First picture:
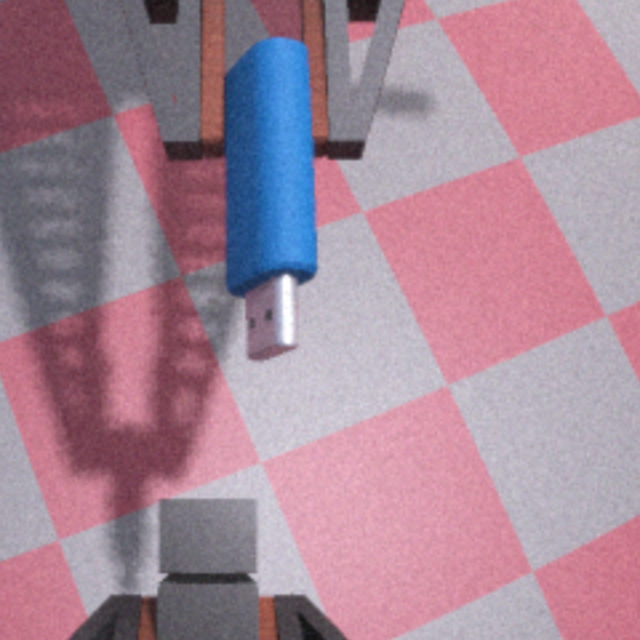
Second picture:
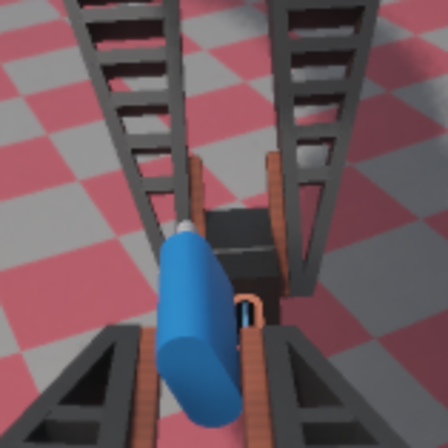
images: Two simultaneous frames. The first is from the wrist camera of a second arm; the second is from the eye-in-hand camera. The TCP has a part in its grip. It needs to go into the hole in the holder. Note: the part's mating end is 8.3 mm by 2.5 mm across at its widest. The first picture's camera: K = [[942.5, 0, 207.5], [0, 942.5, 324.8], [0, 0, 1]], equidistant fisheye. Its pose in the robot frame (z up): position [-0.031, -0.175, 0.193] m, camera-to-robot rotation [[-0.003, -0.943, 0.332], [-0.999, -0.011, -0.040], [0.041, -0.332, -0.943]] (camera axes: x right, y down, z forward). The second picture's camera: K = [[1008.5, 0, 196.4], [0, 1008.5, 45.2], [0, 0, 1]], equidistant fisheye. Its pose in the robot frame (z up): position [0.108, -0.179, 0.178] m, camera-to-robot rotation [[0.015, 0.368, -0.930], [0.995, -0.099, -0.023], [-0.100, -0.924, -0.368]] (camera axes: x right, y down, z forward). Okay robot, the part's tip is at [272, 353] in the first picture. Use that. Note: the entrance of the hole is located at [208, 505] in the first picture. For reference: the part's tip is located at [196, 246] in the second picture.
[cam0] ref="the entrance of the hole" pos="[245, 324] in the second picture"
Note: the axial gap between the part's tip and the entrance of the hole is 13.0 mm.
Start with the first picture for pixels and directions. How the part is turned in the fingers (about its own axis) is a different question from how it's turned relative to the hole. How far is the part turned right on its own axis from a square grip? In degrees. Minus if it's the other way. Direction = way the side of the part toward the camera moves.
27.0
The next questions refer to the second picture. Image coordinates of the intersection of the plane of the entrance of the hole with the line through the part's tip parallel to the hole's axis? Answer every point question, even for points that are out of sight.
[195, 202]
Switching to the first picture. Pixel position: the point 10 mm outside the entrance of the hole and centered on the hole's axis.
[208, 421]
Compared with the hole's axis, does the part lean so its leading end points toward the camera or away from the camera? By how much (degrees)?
Away, 2.3°
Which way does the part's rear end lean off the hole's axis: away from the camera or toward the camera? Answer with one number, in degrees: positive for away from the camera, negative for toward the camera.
-2.3
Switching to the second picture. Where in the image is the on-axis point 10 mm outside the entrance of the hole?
[249, 362]
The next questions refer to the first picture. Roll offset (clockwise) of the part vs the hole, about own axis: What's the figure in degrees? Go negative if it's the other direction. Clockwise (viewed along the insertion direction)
-23.3
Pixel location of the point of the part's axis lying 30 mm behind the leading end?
[265, 78]
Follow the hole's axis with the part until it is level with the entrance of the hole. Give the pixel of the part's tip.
[274, 486]
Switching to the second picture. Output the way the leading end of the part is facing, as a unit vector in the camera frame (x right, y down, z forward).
[-0.01, -0.27, 0.96]
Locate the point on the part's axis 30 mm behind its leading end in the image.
[199, 374]
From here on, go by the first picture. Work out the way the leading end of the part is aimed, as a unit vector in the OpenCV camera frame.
[0.00, 0.97, -0.23]
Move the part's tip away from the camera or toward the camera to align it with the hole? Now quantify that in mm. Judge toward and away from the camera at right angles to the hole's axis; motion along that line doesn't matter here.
Away, 21.2 mm
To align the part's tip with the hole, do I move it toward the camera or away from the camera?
Away
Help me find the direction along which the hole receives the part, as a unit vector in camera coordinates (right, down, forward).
[0.00, 0.96, -0.27]
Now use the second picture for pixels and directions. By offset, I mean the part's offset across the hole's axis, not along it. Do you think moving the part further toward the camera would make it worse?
Yes
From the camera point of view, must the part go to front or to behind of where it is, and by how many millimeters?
To behind, 21.4 mm
